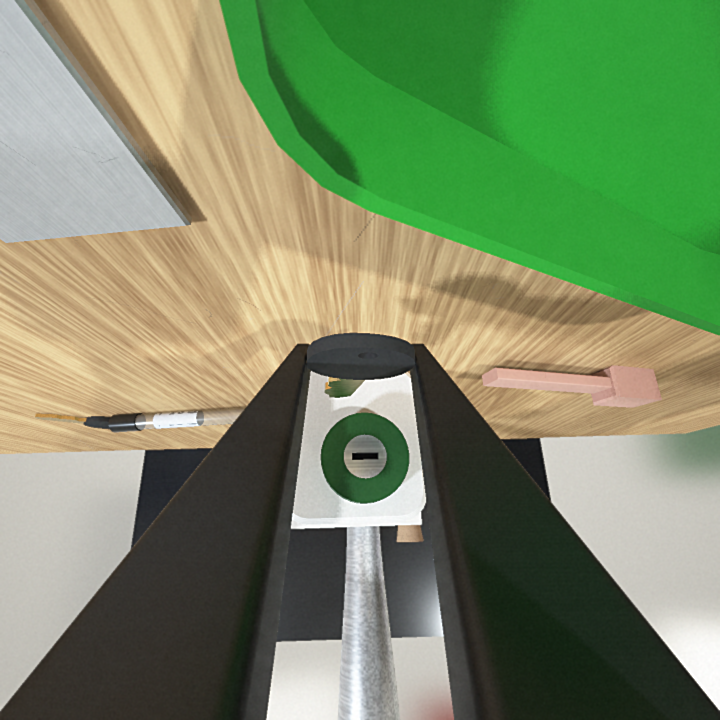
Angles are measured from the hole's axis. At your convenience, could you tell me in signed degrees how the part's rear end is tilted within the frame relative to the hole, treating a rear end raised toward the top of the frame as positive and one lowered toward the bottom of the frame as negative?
-3°
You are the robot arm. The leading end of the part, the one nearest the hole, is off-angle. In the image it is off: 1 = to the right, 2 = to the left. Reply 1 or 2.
2
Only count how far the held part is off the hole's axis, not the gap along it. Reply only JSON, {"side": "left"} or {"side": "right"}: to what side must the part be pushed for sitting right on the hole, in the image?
{"side": "right"}
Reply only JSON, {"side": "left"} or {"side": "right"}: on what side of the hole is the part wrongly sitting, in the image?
{"side": "left"}
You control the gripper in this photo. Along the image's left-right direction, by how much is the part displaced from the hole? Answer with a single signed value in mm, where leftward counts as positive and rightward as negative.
+10.7 mm
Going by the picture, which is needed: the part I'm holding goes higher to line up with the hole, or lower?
lower
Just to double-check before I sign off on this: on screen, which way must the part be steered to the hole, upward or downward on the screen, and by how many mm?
Downward, 14.1 mm
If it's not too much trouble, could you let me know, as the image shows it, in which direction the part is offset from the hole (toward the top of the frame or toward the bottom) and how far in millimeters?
Toward the top of the frame, 14.1 mm
